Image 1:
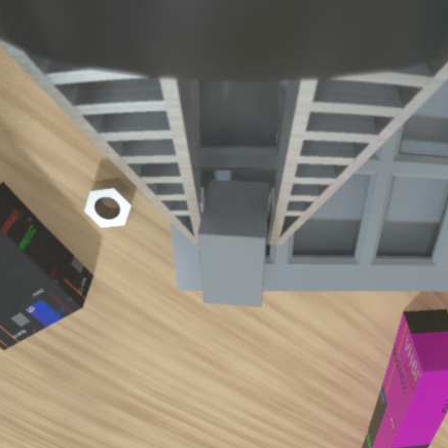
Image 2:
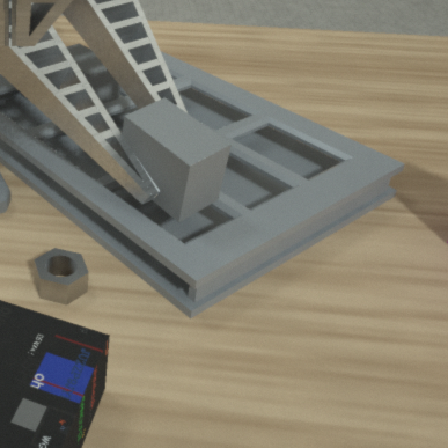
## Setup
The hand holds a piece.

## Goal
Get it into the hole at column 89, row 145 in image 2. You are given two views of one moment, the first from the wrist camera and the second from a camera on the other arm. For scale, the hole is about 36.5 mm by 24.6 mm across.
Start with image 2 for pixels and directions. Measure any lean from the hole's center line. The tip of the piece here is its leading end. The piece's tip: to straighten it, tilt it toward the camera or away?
Toward, by 9°.
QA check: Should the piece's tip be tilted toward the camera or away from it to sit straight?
The tip should be tilted 9° toward the camera.
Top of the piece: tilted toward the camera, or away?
Toward
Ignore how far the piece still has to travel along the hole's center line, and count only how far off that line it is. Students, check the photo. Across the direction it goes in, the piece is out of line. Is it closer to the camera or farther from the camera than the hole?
Closer
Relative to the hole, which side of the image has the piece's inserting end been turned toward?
Left
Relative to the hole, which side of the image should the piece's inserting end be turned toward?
Right
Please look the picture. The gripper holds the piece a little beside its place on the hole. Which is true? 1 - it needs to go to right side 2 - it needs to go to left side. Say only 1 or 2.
2
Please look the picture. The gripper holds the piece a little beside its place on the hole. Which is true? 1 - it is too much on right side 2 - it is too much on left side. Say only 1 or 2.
1
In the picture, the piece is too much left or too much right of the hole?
Too much right
